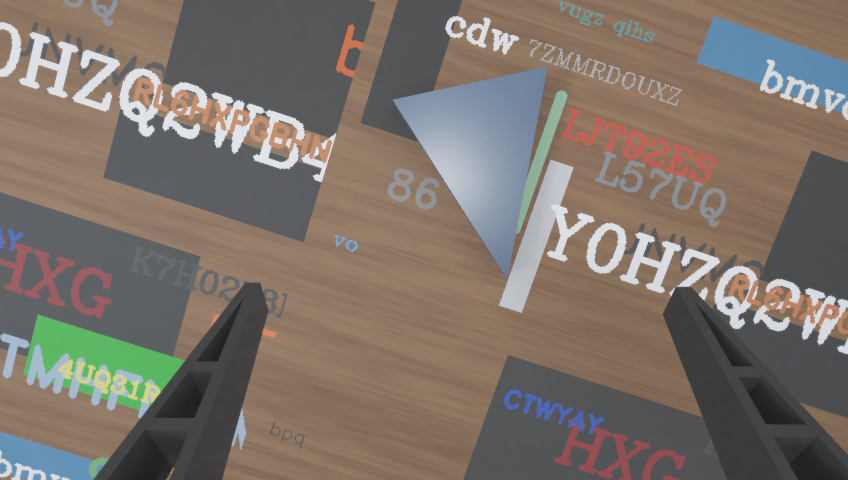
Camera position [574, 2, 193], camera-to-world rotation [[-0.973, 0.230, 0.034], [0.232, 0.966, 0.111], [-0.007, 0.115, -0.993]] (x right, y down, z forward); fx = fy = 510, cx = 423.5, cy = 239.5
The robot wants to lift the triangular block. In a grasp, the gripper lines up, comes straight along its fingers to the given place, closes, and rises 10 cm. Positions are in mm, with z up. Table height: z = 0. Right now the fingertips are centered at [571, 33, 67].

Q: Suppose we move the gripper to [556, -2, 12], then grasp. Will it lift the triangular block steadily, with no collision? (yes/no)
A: no

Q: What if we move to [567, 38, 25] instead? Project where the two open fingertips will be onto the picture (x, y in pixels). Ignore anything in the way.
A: [321, 279] and [626, 282]
